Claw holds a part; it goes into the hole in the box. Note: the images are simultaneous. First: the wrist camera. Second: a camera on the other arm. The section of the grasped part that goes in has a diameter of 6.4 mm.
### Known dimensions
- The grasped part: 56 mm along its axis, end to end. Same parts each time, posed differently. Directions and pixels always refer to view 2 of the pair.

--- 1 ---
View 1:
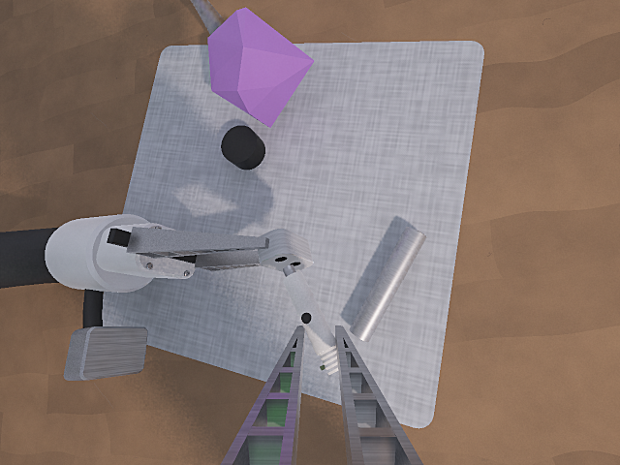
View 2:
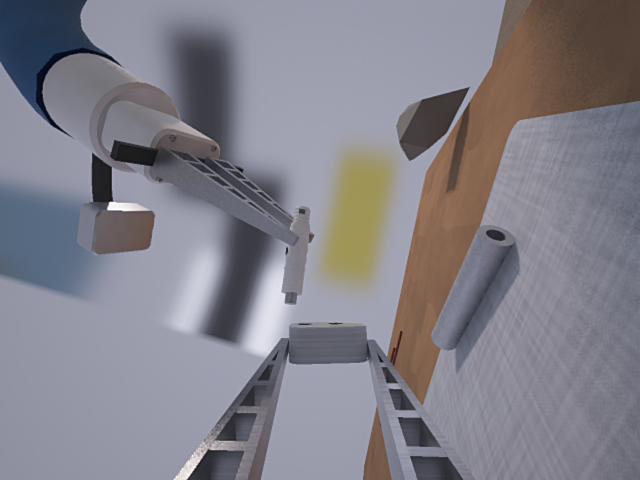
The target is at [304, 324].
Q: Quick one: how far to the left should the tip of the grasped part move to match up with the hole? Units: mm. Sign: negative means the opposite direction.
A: -7
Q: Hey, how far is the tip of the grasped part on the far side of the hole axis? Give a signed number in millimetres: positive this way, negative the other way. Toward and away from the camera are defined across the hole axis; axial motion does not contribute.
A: 8

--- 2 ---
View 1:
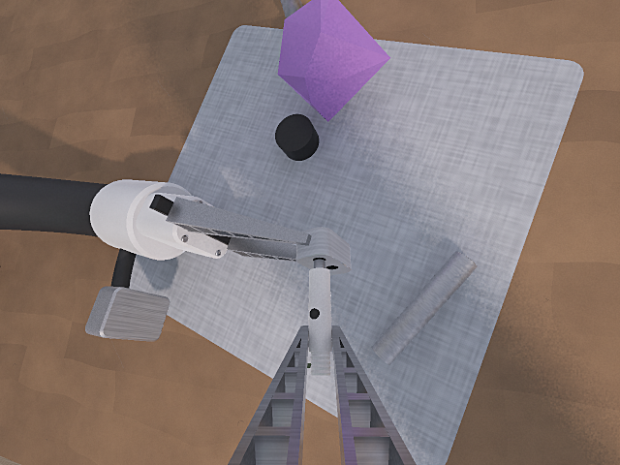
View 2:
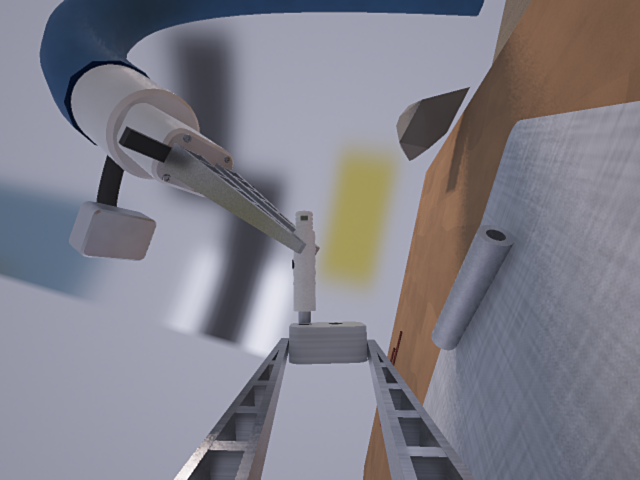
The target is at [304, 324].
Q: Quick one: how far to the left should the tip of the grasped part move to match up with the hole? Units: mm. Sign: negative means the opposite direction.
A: 0
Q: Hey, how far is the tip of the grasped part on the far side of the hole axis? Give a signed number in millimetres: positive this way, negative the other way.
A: 0
